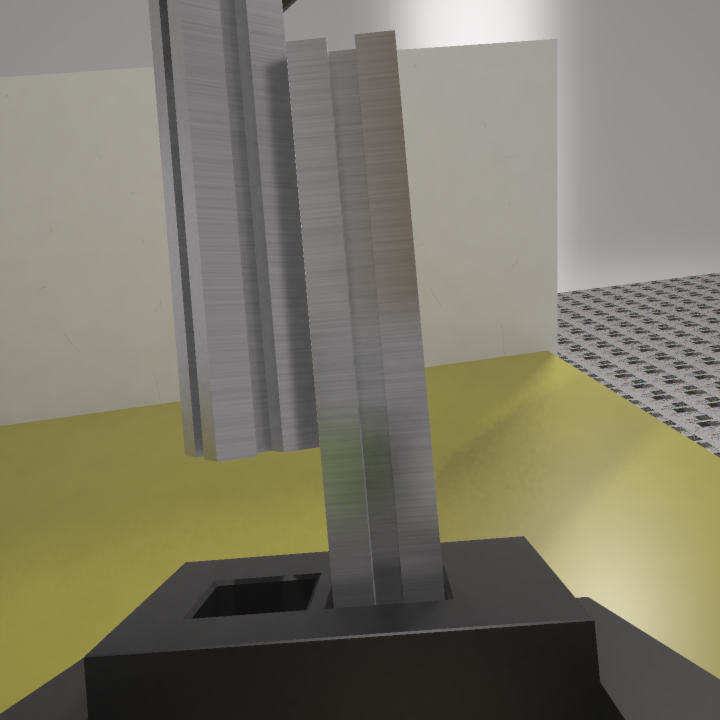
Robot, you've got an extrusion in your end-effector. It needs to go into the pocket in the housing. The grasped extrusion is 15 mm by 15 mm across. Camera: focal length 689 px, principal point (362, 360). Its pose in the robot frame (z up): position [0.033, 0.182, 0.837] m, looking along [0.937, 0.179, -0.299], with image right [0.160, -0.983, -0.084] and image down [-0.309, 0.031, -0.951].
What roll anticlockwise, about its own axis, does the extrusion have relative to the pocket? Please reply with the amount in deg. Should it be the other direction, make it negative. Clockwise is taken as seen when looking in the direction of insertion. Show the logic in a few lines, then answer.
Across its tip, its midline runs from (199, 458) to (297, 444)
Matched to the pocket, that would run from (199, 455) to (301, 447)
So it's rolled about 32° anticlockwise
=> 32

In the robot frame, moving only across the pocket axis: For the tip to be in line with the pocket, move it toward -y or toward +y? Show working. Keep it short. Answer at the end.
Move to the right ≈ -0.7 mm, along [0.34, -0.94, -0.06]
Move further from the camera ≈ 1.3 mm, along [0.88, 0.35, -0.31]
y: -0.7 × -0.94 + 1.3 × 0.35 = 1.1 mm
=> +y

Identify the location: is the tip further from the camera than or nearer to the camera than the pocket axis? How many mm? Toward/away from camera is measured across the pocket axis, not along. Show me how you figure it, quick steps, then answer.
Tip at (250, 451), pocket at (257, 594)
Gap along the axis ≈ 20.9 mm
Pushed straight in, it lands at (262, 596)
Its miss has a component of 2.6 px nearer to the camera
Scale that way ≈ 2.07 px/mm
Offset = 2.6 / 2.07 = 1.3 mm
=> Nearer, 1.3 mm

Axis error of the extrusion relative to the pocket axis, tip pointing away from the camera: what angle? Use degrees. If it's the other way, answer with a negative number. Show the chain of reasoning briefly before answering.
If it were straight, the extrusion would be seen about 85° from end-on
It's seen about 85° from end-on
Its rear end leans 85 - 85 = 0°
=> 0

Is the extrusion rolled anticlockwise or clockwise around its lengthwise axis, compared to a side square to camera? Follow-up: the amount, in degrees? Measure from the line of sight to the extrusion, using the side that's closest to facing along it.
Anticlockwise, 21 deg

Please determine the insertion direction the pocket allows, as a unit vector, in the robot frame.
[-0.31, -0.06, -0.95]

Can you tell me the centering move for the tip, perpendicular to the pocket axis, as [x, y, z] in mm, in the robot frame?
[0.9, 1.1, -0.4]

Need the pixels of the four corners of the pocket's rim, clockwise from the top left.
(217, 581), (317, 574), (304, 608), (187, 617)

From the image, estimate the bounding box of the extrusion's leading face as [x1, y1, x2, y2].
[184, 442, 319, 461]

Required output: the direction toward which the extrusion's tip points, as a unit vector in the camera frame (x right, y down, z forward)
[0.09, 1.00, -0.02]

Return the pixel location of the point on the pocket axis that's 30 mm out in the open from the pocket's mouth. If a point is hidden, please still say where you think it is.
(240, 389)

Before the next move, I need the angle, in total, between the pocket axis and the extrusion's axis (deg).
0 deg
